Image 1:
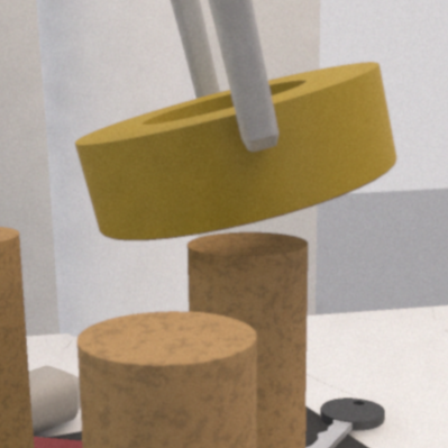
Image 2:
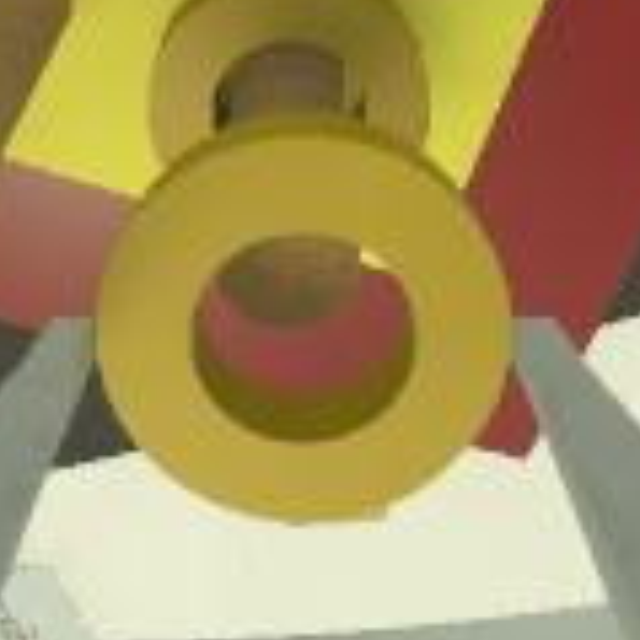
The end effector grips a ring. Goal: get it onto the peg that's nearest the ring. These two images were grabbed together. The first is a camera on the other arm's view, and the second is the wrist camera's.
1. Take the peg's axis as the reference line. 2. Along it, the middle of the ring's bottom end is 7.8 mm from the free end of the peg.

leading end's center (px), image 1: [244, 192]
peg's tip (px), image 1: [247, 243]
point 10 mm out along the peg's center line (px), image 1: [247, 181]
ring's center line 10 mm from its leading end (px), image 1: [230, 132]
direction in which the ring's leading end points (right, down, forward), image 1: [0.25, 0.93, 0.26]
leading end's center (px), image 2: [303, 298]
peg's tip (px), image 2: [287, 267]
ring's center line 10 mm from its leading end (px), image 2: [303, 327]
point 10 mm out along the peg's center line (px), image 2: [286, 309]
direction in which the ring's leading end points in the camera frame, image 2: [0.00, -0.19, 0.98]
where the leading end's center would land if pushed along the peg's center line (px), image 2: [303, 267]
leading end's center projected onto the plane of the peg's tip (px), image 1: [244, 240]

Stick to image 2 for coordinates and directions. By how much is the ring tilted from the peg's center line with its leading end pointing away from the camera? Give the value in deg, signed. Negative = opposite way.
12.9

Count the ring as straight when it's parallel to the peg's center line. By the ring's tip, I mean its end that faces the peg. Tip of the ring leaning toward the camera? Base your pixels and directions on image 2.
No

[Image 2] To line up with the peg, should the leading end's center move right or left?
left
